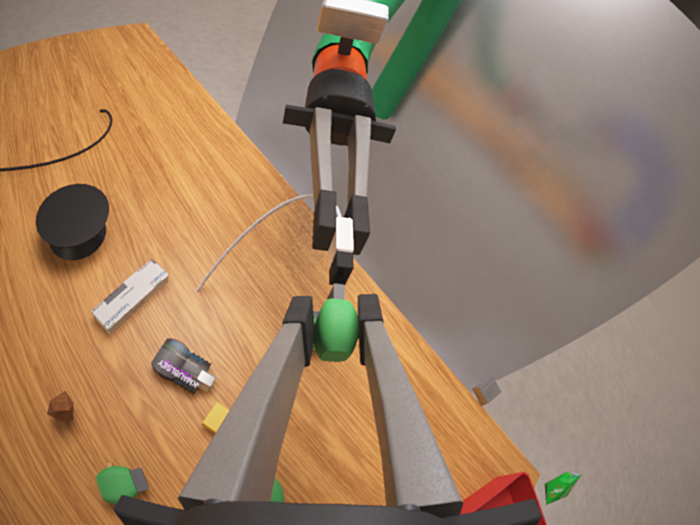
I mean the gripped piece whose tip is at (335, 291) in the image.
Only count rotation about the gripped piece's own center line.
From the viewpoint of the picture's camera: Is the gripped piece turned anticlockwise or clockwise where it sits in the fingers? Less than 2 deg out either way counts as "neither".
Clockwise
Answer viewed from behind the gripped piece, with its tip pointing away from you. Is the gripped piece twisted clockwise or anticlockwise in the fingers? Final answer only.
Clockwise
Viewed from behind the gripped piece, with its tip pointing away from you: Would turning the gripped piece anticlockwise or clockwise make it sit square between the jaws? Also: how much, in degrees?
Anticlockwise, 16 deg
